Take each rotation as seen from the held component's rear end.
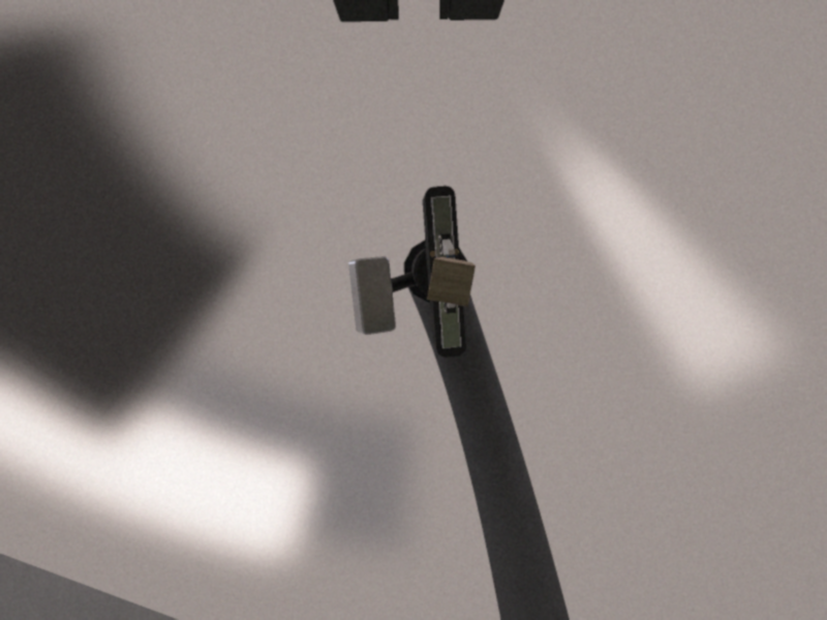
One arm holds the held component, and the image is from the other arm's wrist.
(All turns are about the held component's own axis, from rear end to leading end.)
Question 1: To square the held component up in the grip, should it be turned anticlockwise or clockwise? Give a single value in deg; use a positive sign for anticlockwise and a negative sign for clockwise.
-14
